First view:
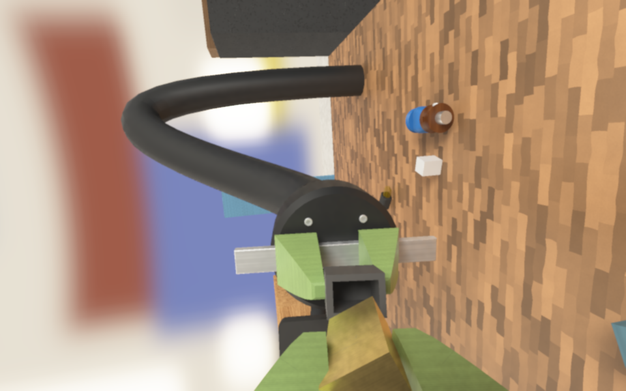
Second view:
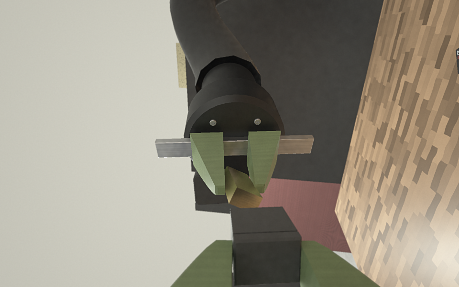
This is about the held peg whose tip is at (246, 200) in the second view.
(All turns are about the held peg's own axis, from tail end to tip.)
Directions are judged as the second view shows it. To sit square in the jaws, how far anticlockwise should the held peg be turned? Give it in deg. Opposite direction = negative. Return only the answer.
+27
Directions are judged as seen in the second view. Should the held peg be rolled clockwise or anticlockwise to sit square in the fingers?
anticlockwise
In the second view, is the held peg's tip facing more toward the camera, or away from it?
toward
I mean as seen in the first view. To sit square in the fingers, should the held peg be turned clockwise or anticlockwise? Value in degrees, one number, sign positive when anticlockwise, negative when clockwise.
-27
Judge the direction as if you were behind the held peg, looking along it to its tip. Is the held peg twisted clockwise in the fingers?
no
